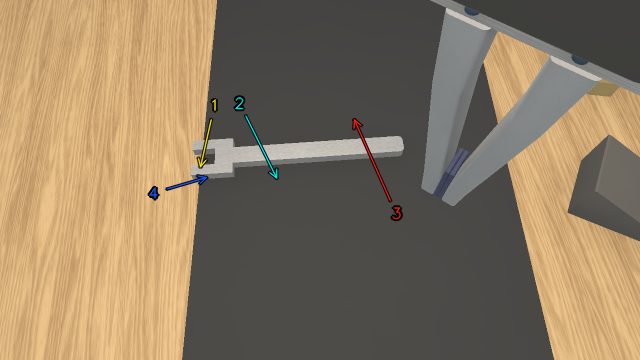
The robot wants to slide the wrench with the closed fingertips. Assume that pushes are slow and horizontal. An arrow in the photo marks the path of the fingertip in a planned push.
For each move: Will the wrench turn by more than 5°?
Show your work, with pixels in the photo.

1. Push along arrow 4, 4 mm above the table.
Center of mass: (288, 153)
Path: (166, 189) to (206, 177)
The line of the push goes through the center of mass.
That leaves almost no lever to turn it.
Answer: No
